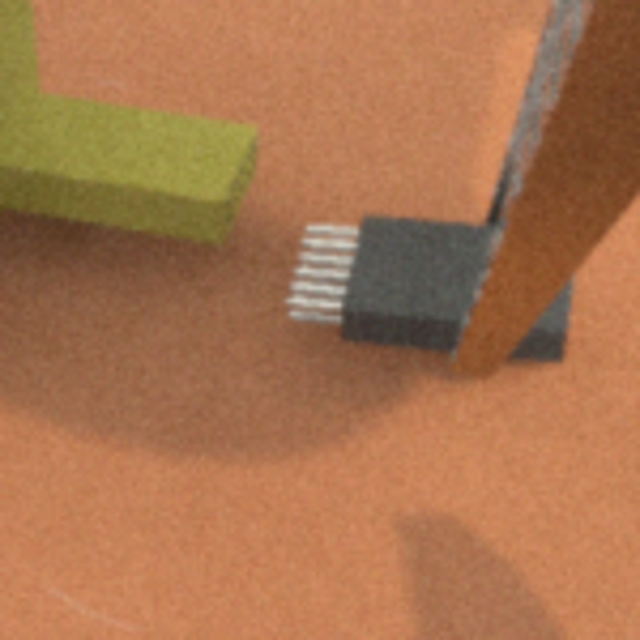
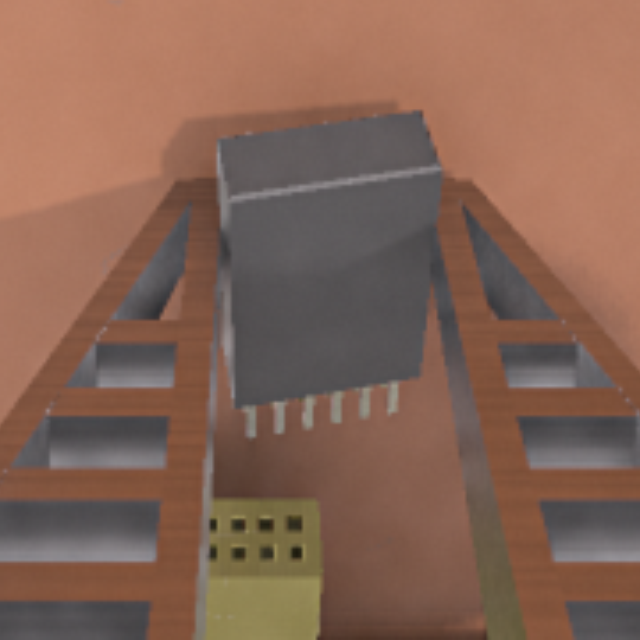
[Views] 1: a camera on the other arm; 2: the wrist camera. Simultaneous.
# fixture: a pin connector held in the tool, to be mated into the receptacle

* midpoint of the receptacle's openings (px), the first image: [240, 184]
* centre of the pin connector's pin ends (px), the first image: [299, 271]
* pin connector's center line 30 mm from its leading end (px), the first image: [538, 294]
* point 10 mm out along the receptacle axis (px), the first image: [315, 197]
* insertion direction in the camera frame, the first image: [-0.96, -0.20, 0.21]
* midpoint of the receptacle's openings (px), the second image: [224, 538]
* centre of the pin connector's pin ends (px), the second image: [318, 408]
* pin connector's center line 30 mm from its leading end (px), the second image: [327, 187]
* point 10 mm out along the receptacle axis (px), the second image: [225, 469]
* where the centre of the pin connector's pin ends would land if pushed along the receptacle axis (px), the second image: [313, 476]
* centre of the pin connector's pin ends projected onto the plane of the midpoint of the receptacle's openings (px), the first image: [223, 258]
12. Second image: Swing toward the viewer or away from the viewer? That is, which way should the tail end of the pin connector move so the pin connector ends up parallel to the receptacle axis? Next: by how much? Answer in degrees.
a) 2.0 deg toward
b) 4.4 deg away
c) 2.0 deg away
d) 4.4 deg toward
b
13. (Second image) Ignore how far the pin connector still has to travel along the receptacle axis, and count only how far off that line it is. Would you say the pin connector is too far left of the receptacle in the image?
No
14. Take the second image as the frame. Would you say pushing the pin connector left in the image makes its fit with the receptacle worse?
No
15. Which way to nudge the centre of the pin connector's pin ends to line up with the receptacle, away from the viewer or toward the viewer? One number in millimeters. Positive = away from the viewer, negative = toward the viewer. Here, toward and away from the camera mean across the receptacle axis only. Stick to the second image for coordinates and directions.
-6.4
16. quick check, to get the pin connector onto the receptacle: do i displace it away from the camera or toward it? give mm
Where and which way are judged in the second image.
toward the camera, 6.4 mm
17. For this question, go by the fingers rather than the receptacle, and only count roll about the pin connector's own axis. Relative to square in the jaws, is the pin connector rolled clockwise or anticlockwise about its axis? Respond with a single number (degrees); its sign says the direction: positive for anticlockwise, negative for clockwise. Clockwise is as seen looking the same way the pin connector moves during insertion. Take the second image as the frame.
10.3
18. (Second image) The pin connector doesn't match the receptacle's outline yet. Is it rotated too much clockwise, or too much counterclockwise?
It's rotated too much counterclockwise.
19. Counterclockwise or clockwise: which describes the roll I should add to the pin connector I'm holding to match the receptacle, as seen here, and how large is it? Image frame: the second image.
Clockwise, 9.0°.
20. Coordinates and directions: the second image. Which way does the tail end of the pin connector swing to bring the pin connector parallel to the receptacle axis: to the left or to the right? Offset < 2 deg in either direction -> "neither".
neither
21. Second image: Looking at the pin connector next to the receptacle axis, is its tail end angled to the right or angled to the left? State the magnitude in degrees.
left, 1.4 deg
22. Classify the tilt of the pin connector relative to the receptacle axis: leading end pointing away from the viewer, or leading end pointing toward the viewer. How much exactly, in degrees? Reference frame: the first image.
away, 1.3 deg
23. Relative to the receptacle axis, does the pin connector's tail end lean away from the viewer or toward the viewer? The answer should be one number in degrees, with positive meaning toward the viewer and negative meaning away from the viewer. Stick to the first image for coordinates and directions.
1.3
